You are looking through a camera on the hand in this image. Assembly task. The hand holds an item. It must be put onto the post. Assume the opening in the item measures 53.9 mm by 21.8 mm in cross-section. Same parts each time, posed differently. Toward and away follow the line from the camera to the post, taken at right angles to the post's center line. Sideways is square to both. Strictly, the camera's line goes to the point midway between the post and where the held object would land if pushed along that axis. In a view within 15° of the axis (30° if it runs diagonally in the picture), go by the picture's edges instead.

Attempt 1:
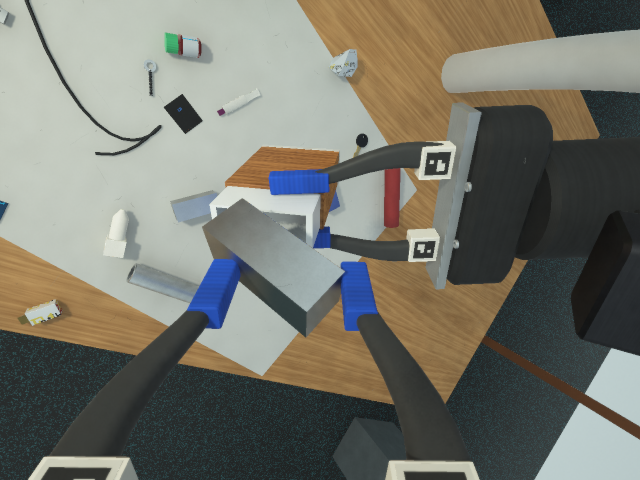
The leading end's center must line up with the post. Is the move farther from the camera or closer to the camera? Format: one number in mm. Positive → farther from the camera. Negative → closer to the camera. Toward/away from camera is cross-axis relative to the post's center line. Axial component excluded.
15.2

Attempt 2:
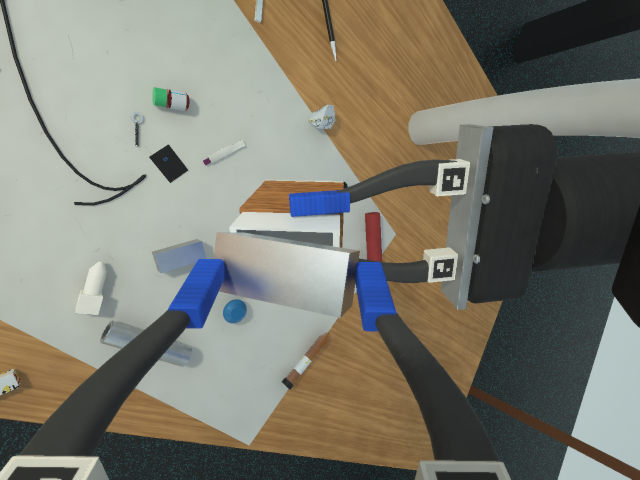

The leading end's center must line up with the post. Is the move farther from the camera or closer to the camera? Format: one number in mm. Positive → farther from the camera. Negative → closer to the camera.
-0.4

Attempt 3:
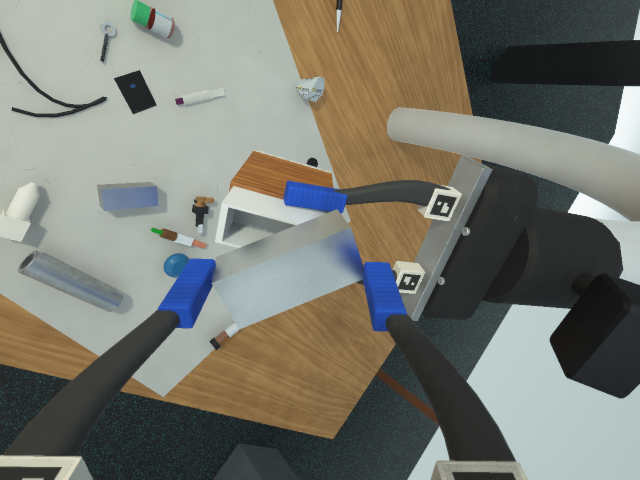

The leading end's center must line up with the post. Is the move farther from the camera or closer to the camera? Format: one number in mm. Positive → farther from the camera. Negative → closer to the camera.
-1.0

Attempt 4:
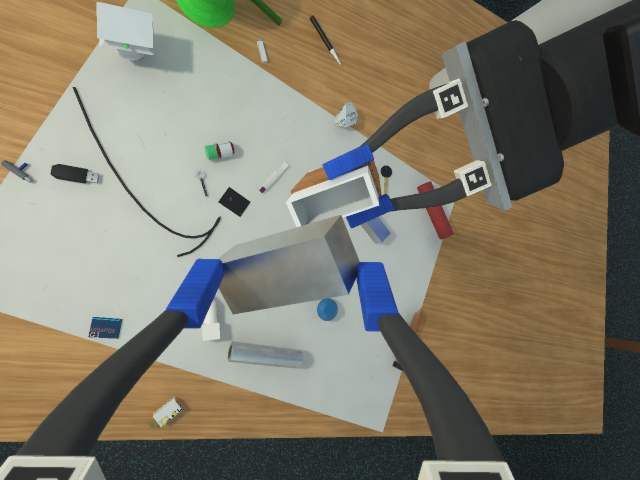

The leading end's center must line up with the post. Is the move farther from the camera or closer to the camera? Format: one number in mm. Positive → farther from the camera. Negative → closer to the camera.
-10.1

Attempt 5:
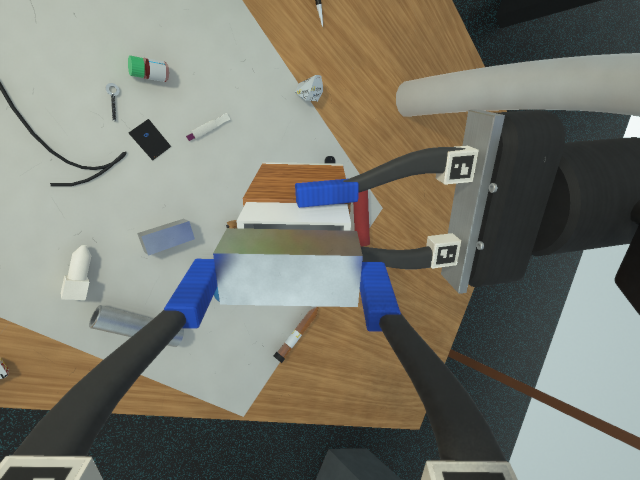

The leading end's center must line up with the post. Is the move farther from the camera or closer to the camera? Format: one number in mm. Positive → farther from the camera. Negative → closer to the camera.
0.0
